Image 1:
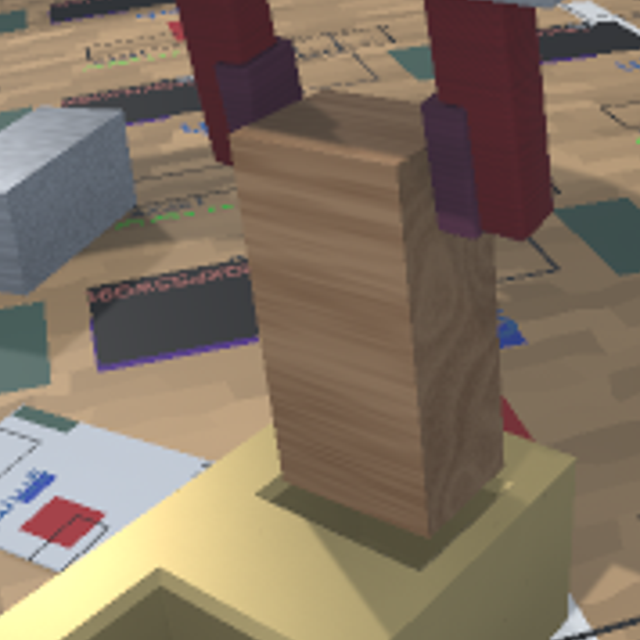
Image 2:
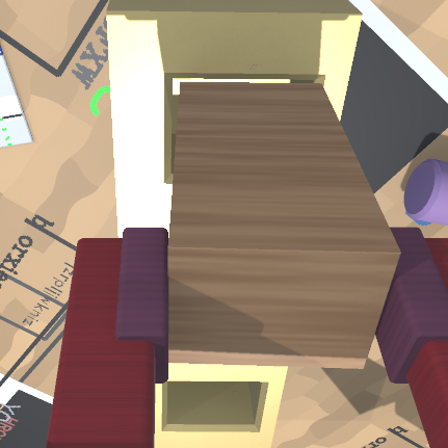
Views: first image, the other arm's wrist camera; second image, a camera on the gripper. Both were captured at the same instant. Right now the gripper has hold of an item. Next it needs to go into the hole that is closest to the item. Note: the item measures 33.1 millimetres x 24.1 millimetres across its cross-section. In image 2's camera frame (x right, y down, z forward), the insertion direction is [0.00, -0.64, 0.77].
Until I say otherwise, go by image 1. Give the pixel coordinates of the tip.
[393, 475]

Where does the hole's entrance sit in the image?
[383, 490]

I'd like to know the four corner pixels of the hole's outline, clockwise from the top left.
[268, 492], [353, 427], [499, 485], [418, 561]

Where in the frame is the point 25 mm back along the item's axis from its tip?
[381, 358]

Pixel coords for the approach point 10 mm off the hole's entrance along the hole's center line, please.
[380, 446]

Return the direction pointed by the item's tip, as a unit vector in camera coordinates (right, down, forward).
[0.10, 0.87, 0.48]

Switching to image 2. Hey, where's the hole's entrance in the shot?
[239, 132]

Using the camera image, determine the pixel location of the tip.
[246, 131]

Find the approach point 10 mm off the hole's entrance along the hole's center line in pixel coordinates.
[243, 149]

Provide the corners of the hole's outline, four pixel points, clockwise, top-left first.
[172, 81], [316, 82], [299, 178], [171, 177]

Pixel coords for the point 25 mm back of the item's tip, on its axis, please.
[253, 179]

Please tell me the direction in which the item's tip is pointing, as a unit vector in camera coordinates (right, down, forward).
[0.04, -0.64, 0.77]

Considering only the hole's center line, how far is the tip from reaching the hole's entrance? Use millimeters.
2.9 mm

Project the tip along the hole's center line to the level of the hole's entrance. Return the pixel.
[244, 126]

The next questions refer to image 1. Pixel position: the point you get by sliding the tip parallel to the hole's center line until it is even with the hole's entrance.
[393, 487]

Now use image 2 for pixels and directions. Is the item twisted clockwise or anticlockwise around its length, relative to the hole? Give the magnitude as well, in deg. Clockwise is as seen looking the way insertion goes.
1° anticlockwise

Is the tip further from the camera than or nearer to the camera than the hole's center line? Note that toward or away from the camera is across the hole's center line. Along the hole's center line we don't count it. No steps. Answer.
nearer

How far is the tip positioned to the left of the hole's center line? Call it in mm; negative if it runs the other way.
-1.6

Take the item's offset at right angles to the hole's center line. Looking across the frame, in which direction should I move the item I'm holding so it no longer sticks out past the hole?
To the left.

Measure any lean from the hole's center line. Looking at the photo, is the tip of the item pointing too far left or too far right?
It's pointing too far right.

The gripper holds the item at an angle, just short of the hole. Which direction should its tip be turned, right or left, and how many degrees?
Left, 2 degrees
